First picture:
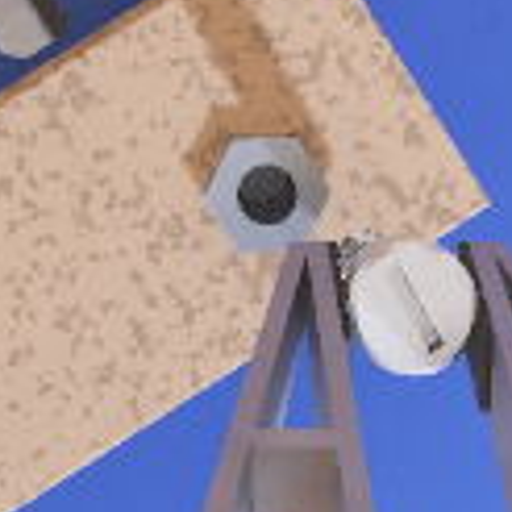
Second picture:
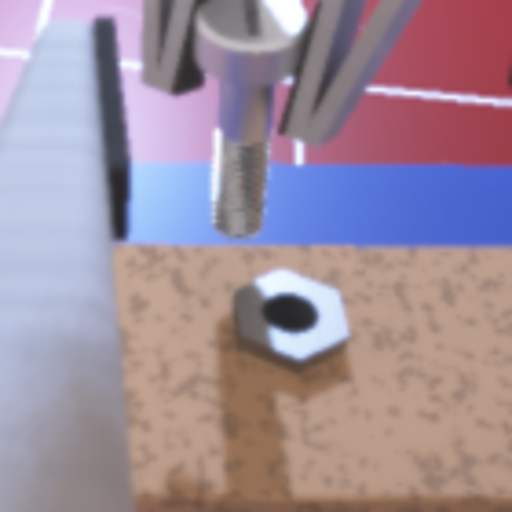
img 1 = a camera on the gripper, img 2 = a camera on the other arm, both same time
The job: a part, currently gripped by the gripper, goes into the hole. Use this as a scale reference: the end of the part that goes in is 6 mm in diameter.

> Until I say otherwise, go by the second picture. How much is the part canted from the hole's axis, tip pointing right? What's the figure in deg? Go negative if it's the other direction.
3
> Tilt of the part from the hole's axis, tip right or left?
right
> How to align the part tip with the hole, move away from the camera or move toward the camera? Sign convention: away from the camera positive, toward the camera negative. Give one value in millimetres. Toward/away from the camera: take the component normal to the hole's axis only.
-8.3
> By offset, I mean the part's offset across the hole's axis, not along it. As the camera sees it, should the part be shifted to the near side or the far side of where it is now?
the near side
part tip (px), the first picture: [363, 258]
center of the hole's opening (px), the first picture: [267, 194]
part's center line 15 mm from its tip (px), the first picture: [388, 282]
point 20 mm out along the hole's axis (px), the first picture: [279, 226]
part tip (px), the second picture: [237, 223]
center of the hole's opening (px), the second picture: [290, 312]
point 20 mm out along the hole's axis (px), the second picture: [315, 174]
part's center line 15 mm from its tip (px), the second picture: [244, 119]
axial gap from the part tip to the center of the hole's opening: 4.1 mm
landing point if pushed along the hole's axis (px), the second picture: [233, 250]
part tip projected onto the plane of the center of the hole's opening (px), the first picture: [359, 251]
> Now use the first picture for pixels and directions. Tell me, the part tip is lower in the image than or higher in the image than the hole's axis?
lower
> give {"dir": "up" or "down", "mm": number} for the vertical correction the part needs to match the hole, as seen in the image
{"dir": "up", "mm": 5.7}
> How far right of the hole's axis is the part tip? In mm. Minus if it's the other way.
9.5
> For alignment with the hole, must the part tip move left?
yes
